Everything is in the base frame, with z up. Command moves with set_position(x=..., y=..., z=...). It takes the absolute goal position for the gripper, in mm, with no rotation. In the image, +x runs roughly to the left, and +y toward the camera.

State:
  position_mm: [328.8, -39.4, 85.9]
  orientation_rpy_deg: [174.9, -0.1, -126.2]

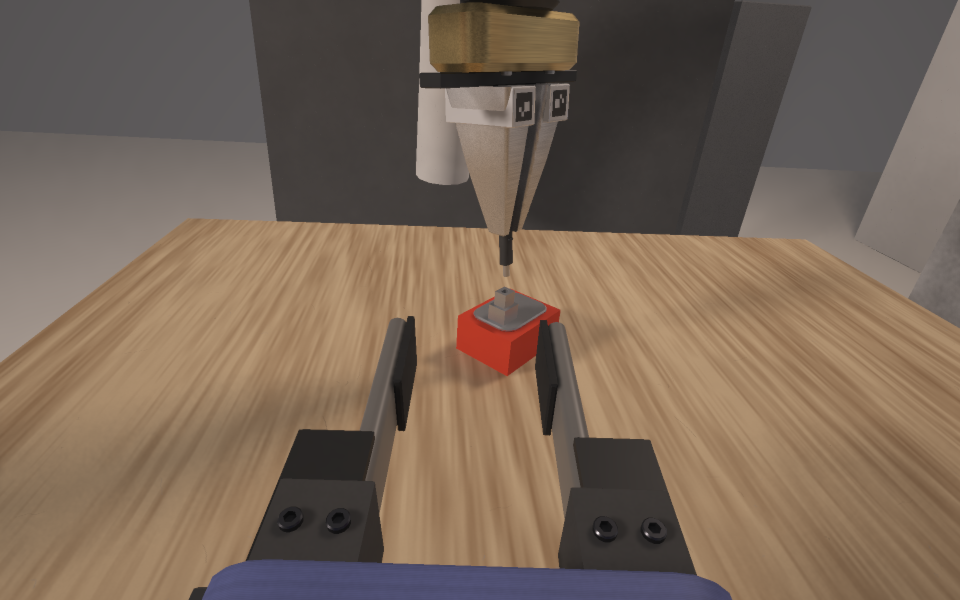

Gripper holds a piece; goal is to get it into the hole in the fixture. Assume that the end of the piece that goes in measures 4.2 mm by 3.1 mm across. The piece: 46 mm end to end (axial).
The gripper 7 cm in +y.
set_position(x=328.8, y=30.6, z=85.9)
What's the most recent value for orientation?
[174.9, -0.1, -126.2]
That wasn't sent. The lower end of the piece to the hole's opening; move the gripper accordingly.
set_position(x=328.7, y=-36.4, z=77.7)
